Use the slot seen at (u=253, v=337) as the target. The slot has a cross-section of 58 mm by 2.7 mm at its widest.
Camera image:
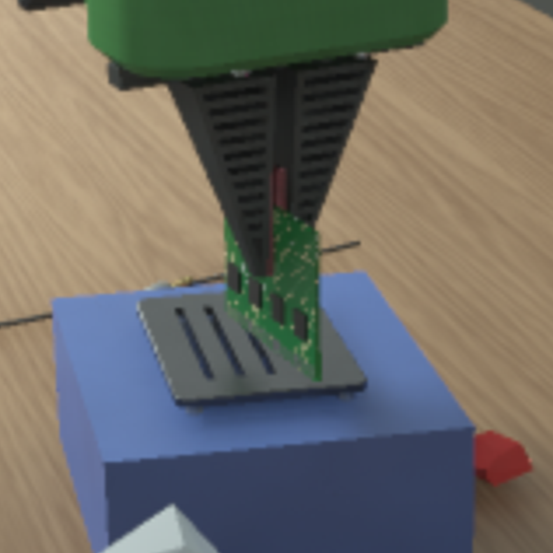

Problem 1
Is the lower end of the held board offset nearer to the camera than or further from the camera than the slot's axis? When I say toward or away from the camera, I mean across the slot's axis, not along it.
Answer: Nearer

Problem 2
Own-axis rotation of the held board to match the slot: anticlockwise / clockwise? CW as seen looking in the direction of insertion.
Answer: Clockwise
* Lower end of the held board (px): [272, 347]
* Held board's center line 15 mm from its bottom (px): [271, 295]
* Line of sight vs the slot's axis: 69.1°
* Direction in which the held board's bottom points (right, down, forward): [0.03, 0.91, 0.42]
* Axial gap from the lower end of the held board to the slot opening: 7.6 mm
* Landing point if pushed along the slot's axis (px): [272, 372]
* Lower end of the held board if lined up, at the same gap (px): [252, 312]
